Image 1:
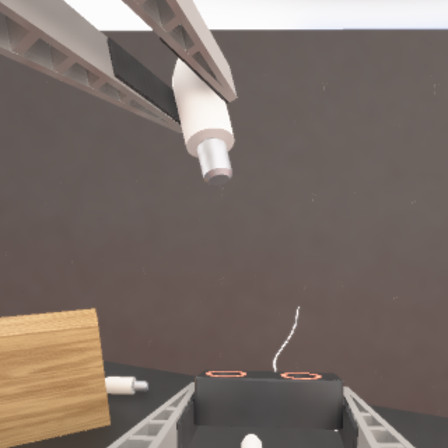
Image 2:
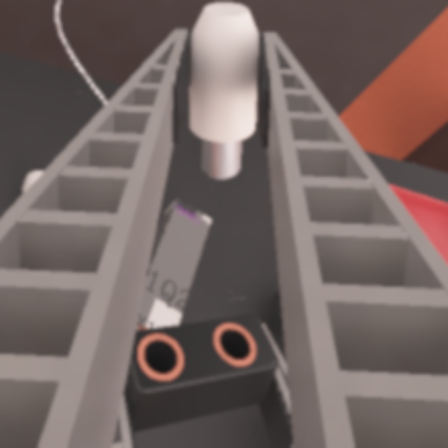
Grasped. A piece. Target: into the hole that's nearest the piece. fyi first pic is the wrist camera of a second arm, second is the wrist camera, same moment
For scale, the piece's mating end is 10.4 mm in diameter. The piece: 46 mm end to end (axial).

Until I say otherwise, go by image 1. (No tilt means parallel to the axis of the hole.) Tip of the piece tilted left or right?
Right
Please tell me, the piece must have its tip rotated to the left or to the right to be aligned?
To the left.
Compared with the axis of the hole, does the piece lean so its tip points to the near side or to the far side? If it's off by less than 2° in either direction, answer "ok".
near side
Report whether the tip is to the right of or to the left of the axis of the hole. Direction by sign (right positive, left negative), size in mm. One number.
-4.3
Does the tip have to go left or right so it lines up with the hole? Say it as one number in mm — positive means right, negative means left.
4.3
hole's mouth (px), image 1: x=226, y=373
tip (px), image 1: x=219, y=180
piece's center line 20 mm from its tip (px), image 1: x=207, y=129
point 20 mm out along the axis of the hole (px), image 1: x=227, y=317
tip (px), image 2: x=221, y=171
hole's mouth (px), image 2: x=160, y=356
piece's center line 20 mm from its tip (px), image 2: x=223, y=103
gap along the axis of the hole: 68.0 mm
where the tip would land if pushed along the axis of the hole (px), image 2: x=148, y=361
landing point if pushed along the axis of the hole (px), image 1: x=214, y=373
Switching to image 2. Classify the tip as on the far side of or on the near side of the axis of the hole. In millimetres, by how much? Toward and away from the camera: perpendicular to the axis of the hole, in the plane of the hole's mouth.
near side, 3.3 mm
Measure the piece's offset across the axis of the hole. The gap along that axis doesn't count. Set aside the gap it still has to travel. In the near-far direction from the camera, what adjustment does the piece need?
Move it farther from the camera.
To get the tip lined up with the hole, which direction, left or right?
right
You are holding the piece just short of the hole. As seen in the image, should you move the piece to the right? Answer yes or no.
Yes
